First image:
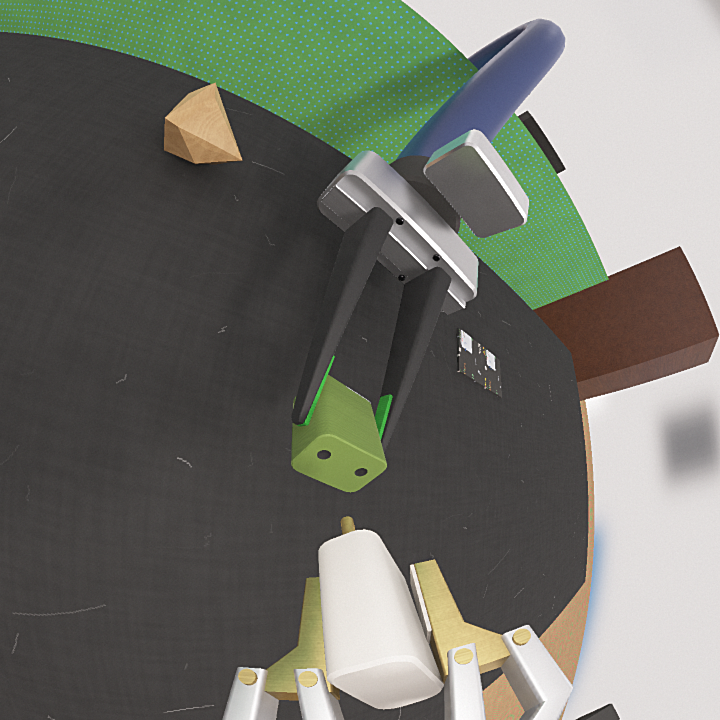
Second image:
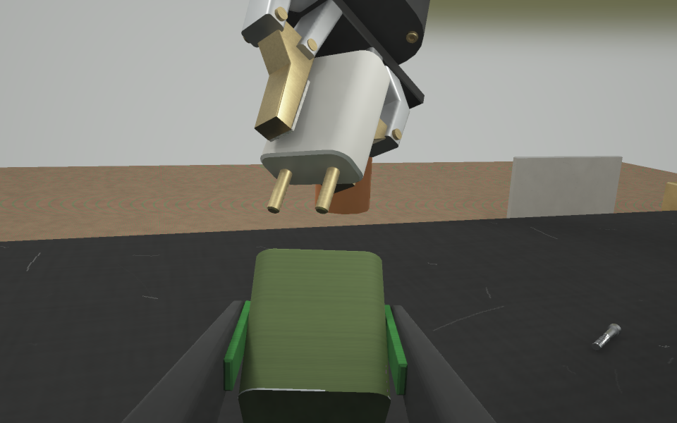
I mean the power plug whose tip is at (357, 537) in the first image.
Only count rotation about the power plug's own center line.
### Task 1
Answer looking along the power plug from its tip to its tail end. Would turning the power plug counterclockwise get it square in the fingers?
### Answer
Yes
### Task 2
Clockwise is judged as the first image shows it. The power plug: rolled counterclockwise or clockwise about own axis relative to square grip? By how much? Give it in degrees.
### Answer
Counterclockwise, 16 degrees
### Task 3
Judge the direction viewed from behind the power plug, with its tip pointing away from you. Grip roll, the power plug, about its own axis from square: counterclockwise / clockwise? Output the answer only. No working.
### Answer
Counterclockwise
